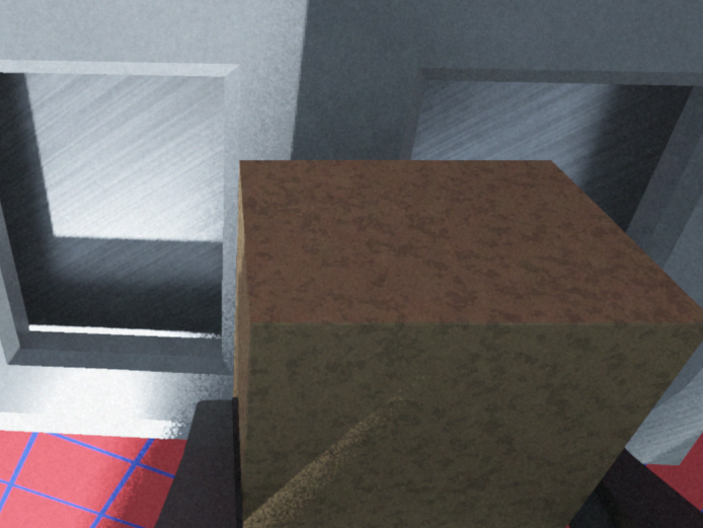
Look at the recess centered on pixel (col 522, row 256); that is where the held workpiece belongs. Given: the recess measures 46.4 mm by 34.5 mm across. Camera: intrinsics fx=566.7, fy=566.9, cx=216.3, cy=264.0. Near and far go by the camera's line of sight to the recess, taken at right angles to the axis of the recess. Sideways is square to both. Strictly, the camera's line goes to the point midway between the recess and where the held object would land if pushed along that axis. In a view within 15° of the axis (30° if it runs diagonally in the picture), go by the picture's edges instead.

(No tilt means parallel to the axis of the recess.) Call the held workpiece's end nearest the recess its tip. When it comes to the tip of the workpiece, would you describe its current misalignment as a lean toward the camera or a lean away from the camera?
Toward
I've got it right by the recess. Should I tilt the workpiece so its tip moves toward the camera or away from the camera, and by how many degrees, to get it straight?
Tip away from the camera, 5°
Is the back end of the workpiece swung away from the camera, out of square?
Yes
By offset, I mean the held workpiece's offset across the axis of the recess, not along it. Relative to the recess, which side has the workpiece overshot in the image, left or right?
Left
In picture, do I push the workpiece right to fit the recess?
Yes
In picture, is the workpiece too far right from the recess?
No
